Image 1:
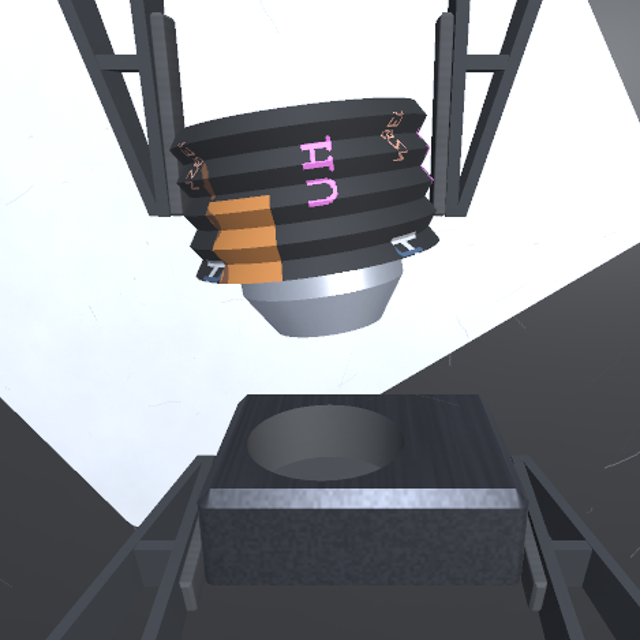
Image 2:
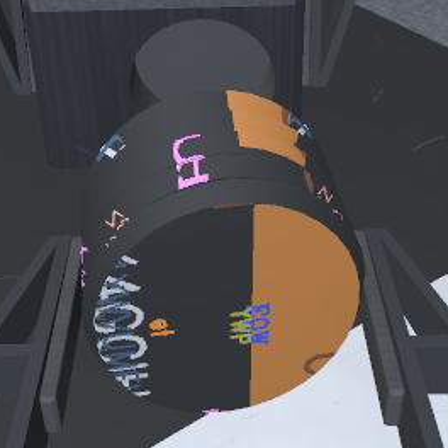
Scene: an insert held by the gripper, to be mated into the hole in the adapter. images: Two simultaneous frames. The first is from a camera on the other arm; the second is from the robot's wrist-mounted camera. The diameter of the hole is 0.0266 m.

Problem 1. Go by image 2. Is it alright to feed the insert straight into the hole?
Not yet. Swing the insert's back end 7.9 degrees left and 4.1 degrees closer to the camera, pivoting on its leading end. Shift the insert 1 mm right and 3 mm closer to the camera. Then slide it straight in.

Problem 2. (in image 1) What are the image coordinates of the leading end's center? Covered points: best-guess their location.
(329,322)

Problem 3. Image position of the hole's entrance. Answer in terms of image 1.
(326,438)

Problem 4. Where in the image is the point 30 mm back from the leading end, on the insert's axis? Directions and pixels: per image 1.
(299,129)

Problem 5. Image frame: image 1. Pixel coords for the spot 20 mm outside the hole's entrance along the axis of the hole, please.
(323,327)

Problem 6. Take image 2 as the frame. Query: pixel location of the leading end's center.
(197,162)

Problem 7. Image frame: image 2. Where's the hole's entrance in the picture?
(202,84)

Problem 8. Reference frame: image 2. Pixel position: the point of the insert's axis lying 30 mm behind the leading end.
(227,310)

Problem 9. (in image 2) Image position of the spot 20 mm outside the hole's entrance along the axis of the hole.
(202,149)

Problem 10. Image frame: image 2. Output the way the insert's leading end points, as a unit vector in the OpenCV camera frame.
[-0.14, -0.57, 0.81]

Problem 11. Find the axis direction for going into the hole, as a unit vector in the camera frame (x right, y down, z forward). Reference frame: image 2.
[0.00, -0.52, 0.86]

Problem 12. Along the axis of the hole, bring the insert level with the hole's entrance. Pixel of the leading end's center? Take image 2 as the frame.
(198,97)

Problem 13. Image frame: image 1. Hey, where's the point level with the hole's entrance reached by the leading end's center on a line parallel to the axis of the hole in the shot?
(331,430)
